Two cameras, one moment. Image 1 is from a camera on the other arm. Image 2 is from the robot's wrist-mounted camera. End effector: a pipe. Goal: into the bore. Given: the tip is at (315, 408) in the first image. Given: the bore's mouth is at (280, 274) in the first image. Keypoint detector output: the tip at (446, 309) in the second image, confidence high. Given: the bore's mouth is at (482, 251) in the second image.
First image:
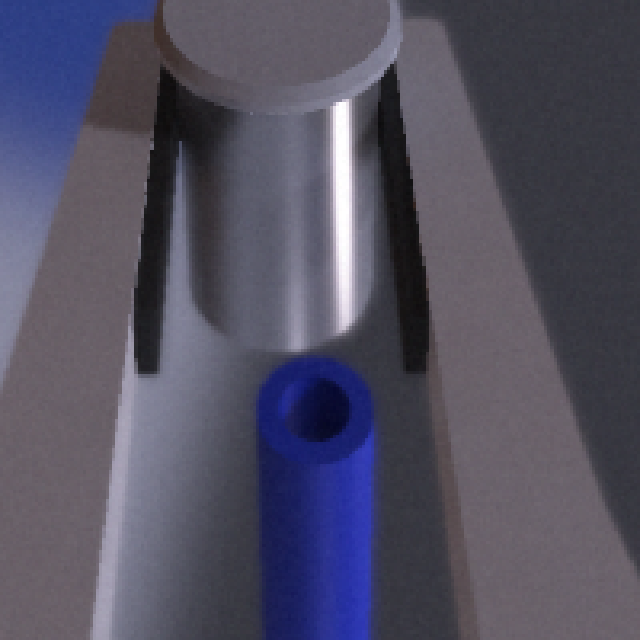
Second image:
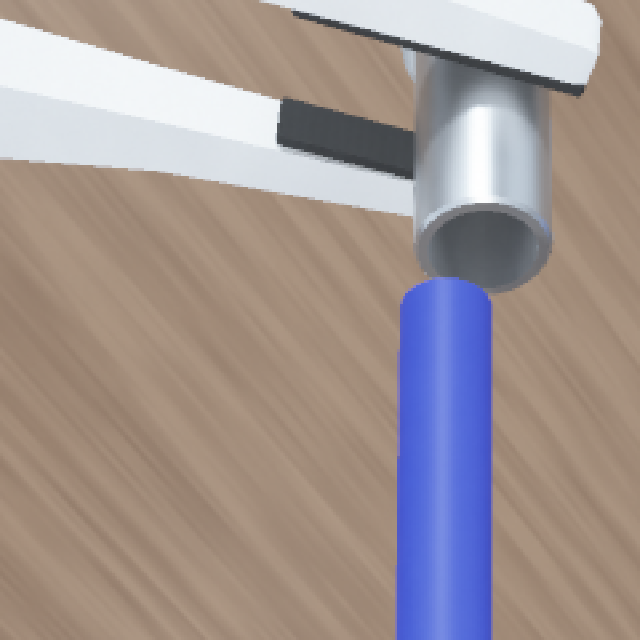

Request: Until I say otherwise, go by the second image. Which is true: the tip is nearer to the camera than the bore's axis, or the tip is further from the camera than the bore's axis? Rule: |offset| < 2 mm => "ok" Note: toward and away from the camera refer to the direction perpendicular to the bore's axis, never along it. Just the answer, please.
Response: Nearer

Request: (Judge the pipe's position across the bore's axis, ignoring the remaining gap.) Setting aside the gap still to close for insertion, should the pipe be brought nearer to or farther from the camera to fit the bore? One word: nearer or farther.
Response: farther

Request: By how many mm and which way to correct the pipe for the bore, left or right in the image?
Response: 3.8 mm right

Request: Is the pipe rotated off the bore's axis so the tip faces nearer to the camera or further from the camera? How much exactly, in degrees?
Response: Further, 0.3°
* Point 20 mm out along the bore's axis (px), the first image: (282, 443)
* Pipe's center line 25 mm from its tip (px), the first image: (315, 606)
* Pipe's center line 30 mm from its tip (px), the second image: (444, 588)
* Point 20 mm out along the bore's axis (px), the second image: (483, 426)
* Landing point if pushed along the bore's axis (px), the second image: (446, 226)
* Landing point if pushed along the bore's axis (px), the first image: (315, 324)
